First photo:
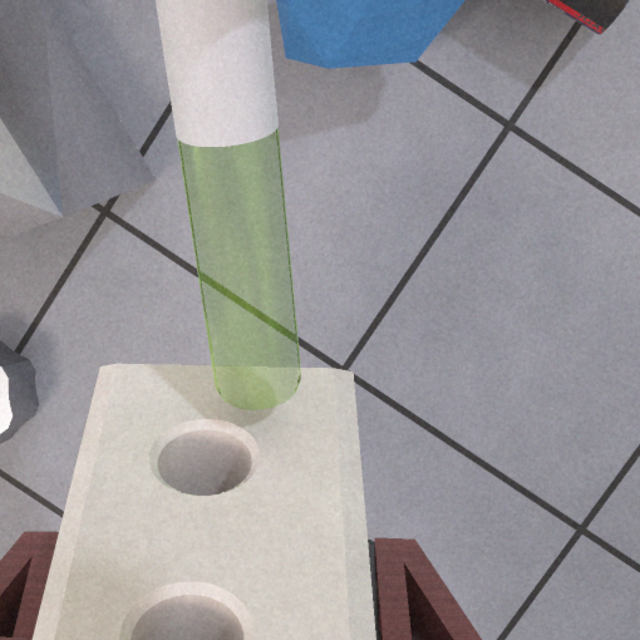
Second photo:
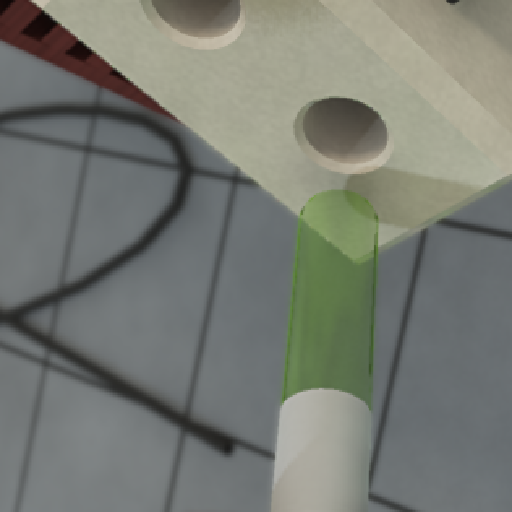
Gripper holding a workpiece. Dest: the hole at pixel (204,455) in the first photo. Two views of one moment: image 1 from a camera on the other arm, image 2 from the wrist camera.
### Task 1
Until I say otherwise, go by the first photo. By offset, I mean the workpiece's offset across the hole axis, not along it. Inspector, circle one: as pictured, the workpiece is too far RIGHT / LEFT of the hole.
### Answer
Right

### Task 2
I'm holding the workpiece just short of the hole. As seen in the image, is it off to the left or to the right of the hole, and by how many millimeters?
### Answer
To the right, 5.1 mm

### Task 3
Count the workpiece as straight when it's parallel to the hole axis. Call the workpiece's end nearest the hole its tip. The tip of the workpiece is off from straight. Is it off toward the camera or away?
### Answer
toward

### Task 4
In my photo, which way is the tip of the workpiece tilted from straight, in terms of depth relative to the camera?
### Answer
Toward the camera

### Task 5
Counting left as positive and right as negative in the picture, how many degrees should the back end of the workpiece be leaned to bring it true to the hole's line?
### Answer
-6°

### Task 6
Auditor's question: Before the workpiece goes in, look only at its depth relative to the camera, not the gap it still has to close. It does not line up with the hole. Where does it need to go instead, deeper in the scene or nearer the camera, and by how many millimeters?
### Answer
Nearer the camera, 4.9 mm

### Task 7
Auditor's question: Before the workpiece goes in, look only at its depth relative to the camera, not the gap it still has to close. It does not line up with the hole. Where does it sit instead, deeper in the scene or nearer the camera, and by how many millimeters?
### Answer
Deeper in the scene, 4.9 mm

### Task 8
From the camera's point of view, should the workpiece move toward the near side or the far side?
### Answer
Toward the near side.
